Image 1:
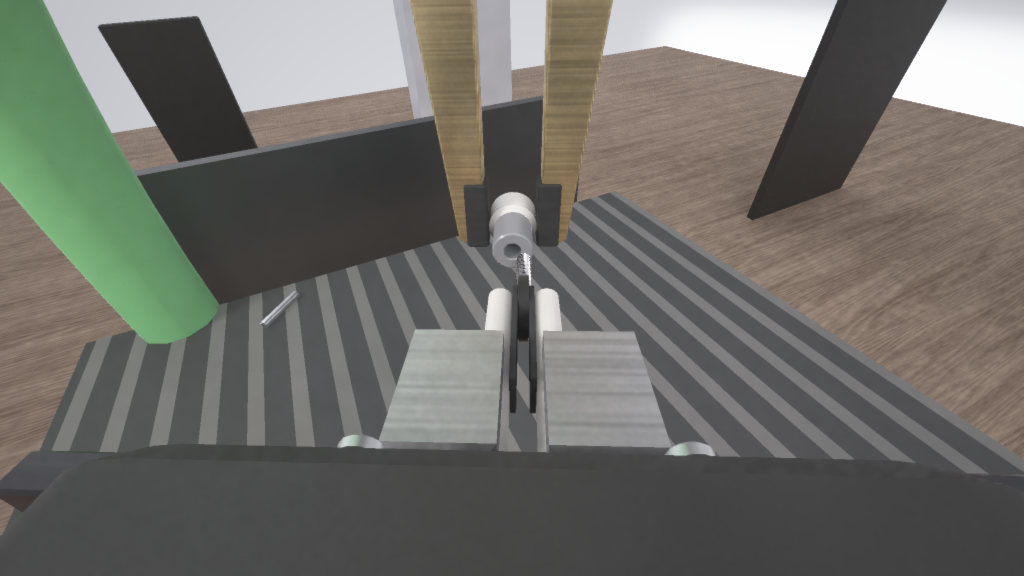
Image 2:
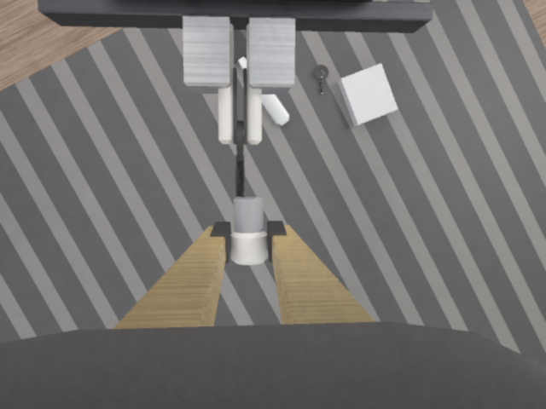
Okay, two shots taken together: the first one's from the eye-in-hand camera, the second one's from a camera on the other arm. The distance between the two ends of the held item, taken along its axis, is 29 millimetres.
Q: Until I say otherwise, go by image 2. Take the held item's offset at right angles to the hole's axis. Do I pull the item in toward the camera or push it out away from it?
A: Pull it in toward the camera, 2.2 mm.

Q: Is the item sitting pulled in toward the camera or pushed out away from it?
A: Pushed out away from the camera, 2.2 mm.

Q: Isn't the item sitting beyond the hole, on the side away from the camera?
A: Yes

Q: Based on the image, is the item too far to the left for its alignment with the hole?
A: Yes

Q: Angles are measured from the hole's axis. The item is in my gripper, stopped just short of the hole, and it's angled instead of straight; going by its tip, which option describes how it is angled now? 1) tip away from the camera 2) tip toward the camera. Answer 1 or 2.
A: 1

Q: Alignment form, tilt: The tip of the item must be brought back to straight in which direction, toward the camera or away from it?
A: The tip must be brought back 2° toward the camera.

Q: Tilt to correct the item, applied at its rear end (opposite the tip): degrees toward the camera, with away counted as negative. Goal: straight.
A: -2°
